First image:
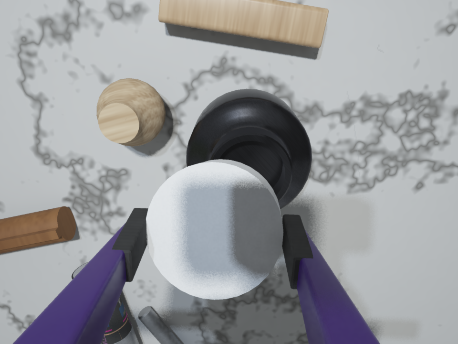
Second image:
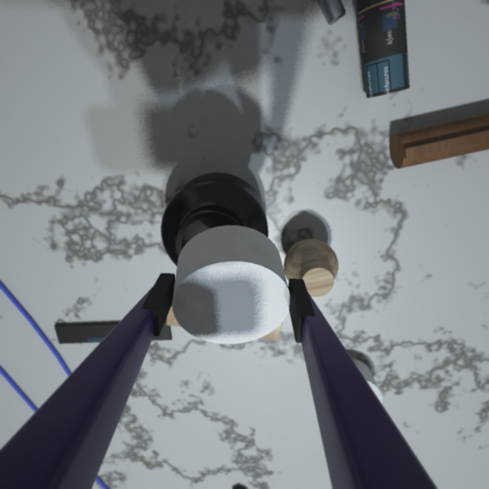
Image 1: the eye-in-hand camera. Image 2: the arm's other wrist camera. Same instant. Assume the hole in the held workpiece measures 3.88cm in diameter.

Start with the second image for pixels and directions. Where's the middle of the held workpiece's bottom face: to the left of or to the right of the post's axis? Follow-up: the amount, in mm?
Right, 10.3 mm
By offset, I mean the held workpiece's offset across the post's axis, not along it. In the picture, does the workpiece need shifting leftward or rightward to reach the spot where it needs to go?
It needs shifting leftward.
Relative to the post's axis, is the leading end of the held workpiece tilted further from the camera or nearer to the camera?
Nearer
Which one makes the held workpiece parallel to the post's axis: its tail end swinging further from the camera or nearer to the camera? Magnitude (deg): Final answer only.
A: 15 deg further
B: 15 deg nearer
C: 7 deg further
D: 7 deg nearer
B
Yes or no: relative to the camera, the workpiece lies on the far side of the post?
No
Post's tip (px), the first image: [250, 174]
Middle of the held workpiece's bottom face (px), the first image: [221, 218]
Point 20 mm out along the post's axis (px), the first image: [251, 192]
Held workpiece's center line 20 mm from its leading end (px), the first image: [213, 230]
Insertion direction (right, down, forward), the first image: [0.02, -0.35, 0.94]
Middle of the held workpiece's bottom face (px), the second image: [229, 268]
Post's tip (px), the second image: [211, 245]
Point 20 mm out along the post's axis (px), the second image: [206, 261]
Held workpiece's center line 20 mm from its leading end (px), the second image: [231, 304]
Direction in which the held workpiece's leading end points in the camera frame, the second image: [-0.07, -0.59, 0.80]
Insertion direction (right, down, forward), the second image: [0.02, -0.35, 0.94]
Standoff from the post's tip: 34.7 mm
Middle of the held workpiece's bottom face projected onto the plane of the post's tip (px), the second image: [233, 239]
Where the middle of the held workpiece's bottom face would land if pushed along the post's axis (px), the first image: [224, 182]
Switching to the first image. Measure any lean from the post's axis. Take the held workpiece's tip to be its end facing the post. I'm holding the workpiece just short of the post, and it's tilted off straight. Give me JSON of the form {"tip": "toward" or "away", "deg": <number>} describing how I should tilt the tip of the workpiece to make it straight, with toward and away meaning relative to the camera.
{"tip": "toward", "deg": 16}
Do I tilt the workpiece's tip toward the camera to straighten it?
Yes.
